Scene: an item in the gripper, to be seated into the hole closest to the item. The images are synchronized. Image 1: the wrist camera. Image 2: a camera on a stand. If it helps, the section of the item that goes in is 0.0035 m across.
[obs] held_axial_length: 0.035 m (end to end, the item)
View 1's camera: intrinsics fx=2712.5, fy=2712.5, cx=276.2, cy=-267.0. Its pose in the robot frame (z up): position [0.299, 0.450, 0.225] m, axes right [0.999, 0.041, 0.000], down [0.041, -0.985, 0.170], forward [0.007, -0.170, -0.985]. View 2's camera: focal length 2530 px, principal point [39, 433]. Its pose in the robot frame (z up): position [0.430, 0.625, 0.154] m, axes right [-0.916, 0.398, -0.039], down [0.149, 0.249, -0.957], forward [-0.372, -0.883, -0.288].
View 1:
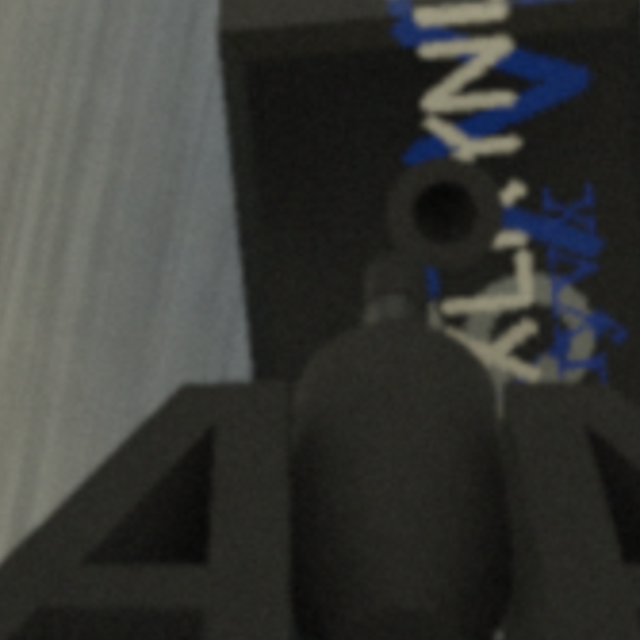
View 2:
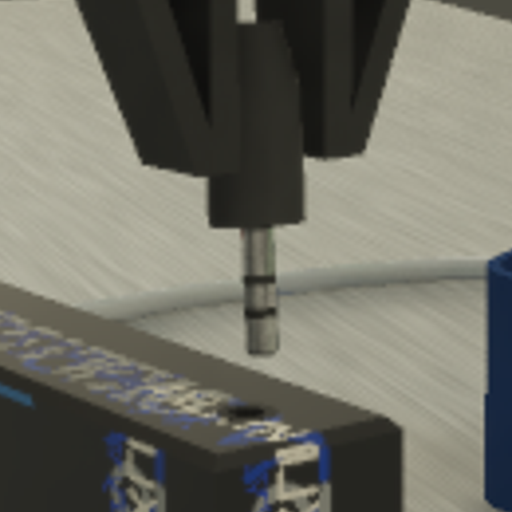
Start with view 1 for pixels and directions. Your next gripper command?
Swing the item's tail end 3° to the right and 7° toward the viewer, pivoting on its leading end. Move the item 3.2 mm to the right and 1.2 mm toward the viewer. Then slide it straight in.
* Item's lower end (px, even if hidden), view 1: [395, 276]
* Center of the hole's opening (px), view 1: [445, 212]
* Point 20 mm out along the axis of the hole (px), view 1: [469, 352]
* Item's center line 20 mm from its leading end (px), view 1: [396, 479]
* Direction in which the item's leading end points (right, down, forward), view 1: [0.04, -0.29, 0.96]
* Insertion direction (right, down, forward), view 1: [0.00, -0.17, 0.99]
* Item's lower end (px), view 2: [263, 355]
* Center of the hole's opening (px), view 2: [247, 412]
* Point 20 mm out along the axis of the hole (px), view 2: [244, 227]
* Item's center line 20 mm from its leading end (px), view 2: [254, 166]
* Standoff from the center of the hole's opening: 5.4 mm
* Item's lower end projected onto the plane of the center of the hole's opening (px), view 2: [263, 404]
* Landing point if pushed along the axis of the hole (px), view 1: [391, 240]
